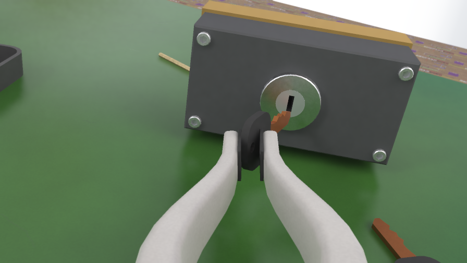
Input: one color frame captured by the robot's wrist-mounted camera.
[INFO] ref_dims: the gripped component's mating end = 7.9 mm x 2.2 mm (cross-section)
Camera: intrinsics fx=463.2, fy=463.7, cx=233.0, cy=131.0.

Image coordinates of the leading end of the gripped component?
[288, 113]

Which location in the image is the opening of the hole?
[290, 103]

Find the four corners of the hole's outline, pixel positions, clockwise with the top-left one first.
[289, 95], [294, 96], [291, 112], [285, 111]

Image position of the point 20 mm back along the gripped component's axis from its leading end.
[271, 128]

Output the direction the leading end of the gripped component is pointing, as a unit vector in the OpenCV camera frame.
[0.47, -0.34, 0.81]

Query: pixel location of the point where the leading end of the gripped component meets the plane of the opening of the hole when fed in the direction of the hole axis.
[288, 109]

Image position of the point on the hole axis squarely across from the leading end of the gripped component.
[289, 108]

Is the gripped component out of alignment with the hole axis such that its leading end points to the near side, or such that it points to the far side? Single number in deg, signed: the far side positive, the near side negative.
3

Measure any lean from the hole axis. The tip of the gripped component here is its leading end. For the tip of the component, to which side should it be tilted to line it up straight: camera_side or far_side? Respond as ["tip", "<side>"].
["tip", "camera_side"]

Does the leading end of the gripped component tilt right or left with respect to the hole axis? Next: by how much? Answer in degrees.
21 degrees right

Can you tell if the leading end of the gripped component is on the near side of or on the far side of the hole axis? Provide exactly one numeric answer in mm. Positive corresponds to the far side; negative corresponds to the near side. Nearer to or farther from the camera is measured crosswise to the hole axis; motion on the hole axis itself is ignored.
3

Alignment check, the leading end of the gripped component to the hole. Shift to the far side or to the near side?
Near side

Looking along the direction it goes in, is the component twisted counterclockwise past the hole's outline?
Yes.

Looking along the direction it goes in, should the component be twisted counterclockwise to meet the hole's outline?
No.
